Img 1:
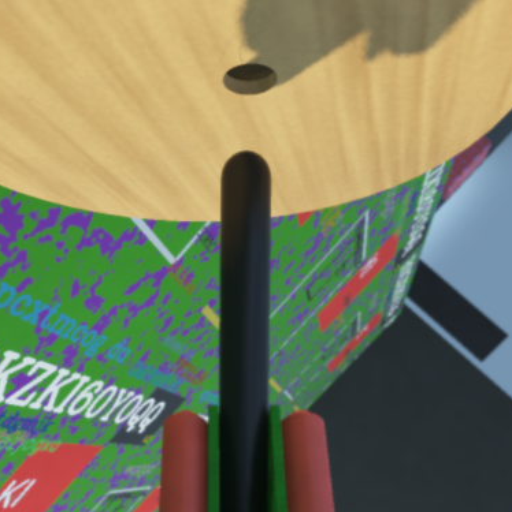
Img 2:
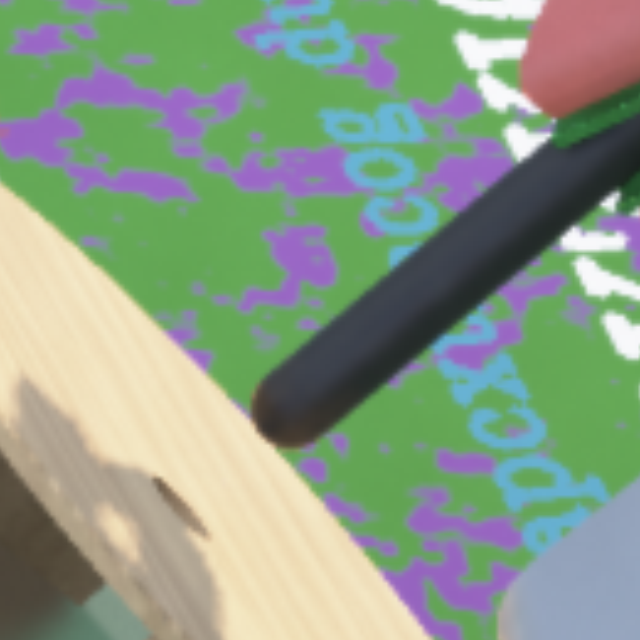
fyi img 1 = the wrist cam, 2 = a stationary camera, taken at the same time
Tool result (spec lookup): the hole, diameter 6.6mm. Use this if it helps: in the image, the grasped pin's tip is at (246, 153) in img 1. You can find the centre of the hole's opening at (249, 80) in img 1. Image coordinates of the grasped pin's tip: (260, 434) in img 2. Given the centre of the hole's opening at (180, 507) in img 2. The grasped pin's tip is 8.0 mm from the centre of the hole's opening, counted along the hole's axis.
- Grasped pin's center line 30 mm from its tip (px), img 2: (567, 177)
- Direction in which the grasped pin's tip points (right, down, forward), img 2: [-0.73, 0.60, 0.33]
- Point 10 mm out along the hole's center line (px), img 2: (279, 420)
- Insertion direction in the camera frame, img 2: [-0.72, 0.63, 0.29]
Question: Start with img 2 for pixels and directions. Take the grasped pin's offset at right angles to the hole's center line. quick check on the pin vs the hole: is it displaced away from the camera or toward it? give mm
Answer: away from the camera, 1 mm
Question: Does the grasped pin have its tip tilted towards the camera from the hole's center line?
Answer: No
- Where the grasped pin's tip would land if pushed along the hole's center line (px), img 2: (181, 504)
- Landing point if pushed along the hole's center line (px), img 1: (246, 85)
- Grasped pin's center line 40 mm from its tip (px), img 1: (243, 474)
